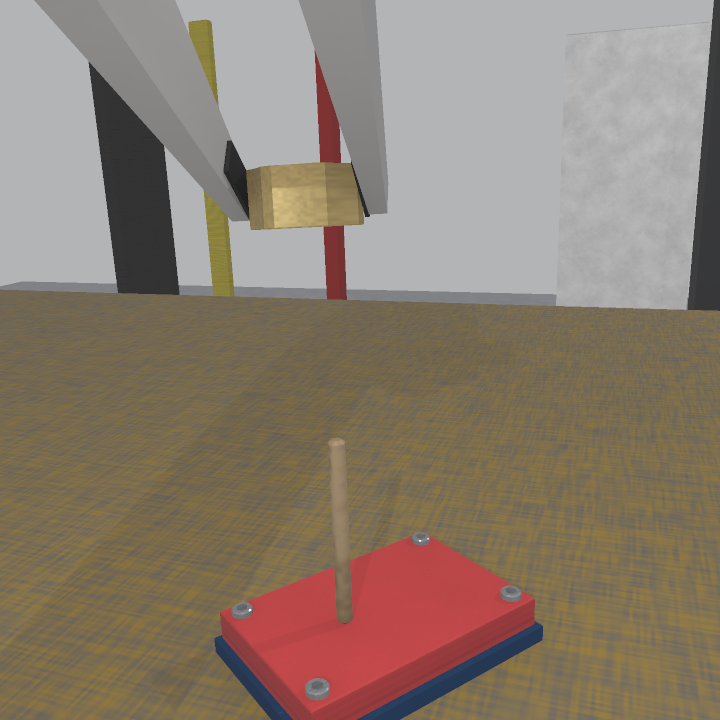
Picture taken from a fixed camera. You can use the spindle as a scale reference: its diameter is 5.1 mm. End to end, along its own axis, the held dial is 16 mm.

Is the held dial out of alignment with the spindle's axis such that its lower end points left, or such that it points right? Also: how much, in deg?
0°
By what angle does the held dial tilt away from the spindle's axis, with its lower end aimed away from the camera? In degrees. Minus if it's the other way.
-5
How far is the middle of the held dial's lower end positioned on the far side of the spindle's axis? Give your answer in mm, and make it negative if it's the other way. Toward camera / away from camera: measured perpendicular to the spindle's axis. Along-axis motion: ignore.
-0.4
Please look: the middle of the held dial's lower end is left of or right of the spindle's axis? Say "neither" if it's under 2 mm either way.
left
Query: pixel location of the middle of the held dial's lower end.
(308, 227)
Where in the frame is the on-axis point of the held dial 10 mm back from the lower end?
(306, 189)
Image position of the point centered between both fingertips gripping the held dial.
(310, 205)
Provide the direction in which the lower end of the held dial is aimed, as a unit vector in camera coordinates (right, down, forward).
[0.05, 0.98, 0.19]
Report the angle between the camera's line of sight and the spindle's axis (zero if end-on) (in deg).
69
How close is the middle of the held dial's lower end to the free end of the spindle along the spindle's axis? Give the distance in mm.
61.9 mm
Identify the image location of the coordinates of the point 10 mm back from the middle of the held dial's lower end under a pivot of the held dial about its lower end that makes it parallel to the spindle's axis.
(306, 189)
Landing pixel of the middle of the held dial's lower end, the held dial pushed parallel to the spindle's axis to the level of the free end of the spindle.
(320, 441)
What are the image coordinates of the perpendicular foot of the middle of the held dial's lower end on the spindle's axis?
(325, 226)
